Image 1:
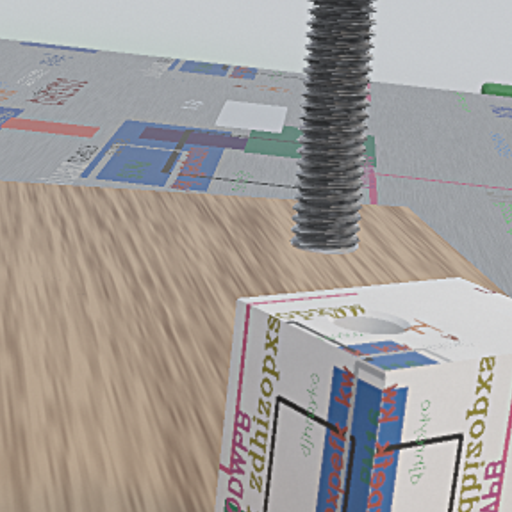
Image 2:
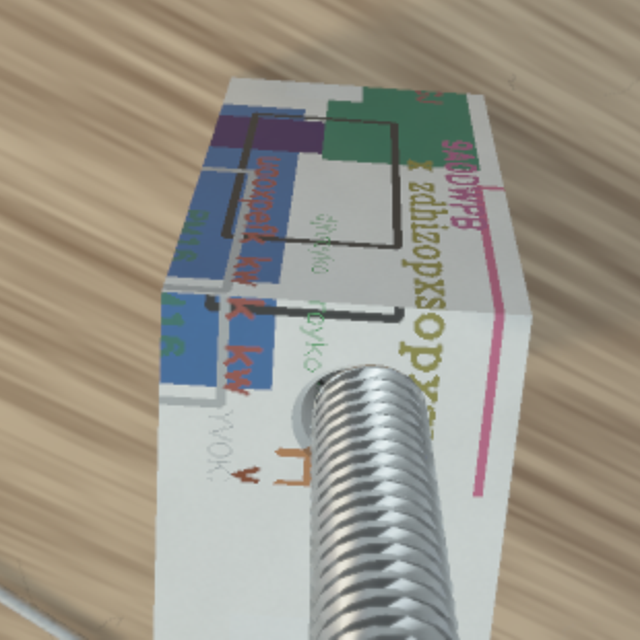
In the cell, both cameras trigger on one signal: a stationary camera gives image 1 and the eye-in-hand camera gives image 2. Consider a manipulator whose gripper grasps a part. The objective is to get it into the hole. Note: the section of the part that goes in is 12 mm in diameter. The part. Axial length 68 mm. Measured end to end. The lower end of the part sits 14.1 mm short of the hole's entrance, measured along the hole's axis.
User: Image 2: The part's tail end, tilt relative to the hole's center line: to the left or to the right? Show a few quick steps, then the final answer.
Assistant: Leading end at (369, 411)
20 mm back along its center line: (378, 550)
If it were straight, that would be at (367, 553)
The difference has a component of 10.5 px to the right
At about 11.56 px/mm, that's 10.5 / 11.56 = 0.9 mm
Its tail end leans asin(0.9 / 20) = 3° that way, so its leading end points to the left
=> Right

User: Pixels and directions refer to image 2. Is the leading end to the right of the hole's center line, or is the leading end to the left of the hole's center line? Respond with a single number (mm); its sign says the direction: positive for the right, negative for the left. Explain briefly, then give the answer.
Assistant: Leading end at (369, 411), hole at (355, 420)
Gap along the axis ≈ 14.1 mm
Pushed straight in, it lands at (370, 334)
Its miss has a component of 13.1 px to the right
Scale that way ≈ 8.73 px/mm
Offset = 13.1 / 8.73 = 1.5 mm
=> 1.5

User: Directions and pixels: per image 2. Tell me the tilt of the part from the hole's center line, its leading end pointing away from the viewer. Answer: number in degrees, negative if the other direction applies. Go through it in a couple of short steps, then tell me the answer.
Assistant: If it were straight, the part would be seen about 36° from end-on
It's seen about 35° from end-on
Its tail end leans 36 - 35 = 1° toward the viewer, so its leading end points away from the viewer
=> 1

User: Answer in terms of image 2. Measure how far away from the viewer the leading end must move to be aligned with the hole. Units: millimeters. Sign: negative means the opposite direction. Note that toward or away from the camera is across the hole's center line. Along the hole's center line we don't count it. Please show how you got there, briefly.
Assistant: Image 2: leading end at (369, 411), hole at (355, 420)
Image 1: leading end at (324, 246), hole at (369, 321)
Let g be the gap along the axis, d the offset away from image 2's camera, and s the offset to the right in image 2
s ≈ 1.5 mm
In image 2 it looks -0.9 mm out along the axis: 0.59 g + 0.81 d - 0.01 s = -0.9
In image 1 it looks 11.7 mm out along the axis: 0.96 g + 0.19 d + 0.2 s = 11.7
Solving: g = 14.1 mm, d = -11.4 mm
=> 11.4

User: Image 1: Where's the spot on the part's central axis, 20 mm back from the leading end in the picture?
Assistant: (333, 129)

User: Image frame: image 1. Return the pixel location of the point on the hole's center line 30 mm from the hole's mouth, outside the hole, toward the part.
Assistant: (391, 154)

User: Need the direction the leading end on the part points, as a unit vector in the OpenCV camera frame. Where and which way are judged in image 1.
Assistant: [-0.07, 0.96, 0.27]

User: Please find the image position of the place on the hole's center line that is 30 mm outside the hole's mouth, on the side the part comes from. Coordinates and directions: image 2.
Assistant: (349, 621)

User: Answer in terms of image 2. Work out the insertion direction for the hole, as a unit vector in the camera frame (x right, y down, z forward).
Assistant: [0.00, -0.31, 0.95]

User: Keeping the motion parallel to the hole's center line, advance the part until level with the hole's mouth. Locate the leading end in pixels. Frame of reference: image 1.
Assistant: (314, 325)

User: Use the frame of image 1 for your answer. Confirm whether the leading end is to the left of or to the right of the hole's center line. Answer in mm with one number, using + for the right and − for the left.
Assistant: -9.3

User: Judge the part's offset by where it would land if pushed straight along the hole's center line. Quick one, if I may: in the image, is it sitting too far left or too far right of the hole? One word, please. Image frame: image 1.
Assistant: left
